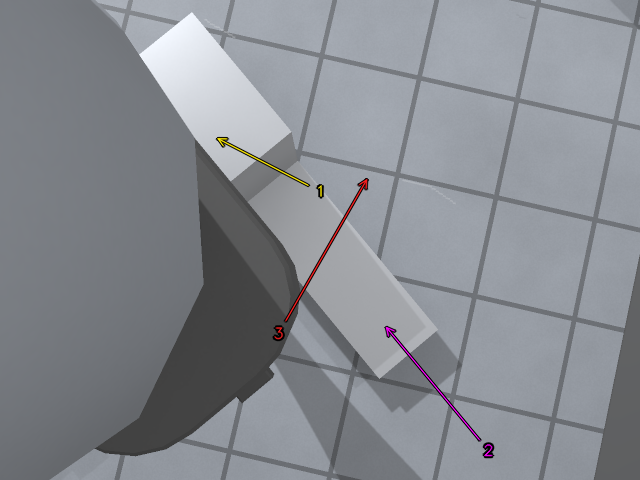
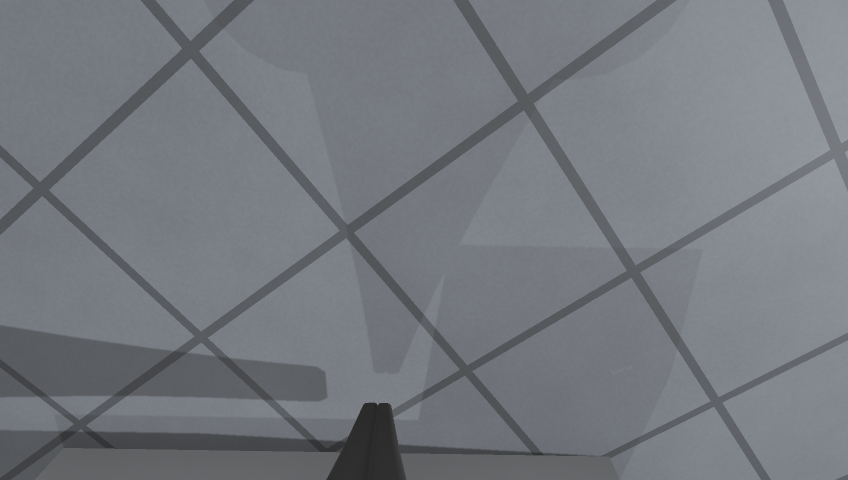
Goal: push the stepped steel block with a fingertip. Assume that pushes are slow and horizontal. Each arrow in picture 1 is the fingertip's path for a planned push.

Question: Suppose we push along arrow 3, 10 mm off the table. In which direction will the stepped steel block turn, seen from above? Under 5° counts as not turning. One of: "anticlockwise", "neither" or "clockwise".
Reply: anticlockwise
